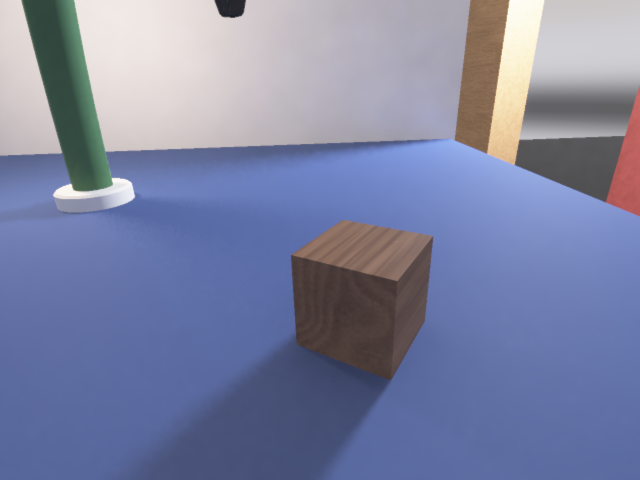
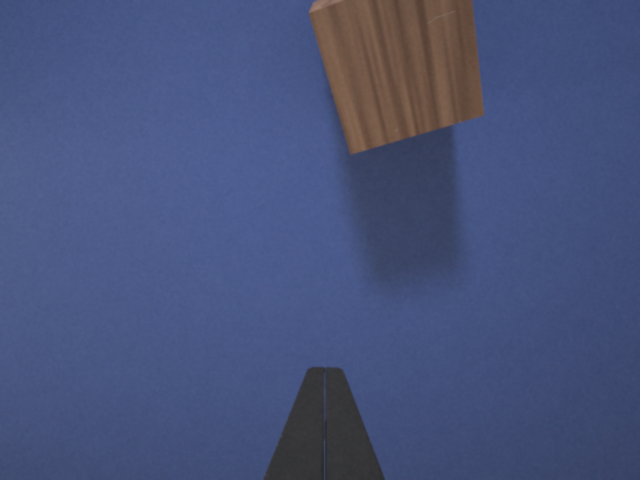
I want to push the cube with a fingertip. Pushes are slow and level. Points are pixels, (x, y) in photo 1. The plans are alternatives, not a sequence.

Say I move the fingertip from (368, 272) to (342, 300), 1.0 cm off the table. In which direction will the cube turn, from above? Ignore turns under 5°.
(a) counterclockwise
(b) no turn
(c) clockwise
a

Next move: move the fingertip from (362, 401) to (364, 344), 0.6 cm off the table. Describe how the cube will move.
It slides along with almost no turn.

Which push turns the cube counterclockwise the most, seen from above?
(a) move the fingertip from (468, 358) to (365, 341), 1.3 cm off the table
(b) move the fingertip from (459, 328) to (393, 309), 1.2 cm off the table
(b)

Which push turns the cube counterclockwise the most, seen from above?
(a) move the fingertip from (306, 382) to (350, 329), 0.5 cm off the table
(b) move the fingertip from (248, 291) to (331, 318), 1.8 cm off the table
(b)
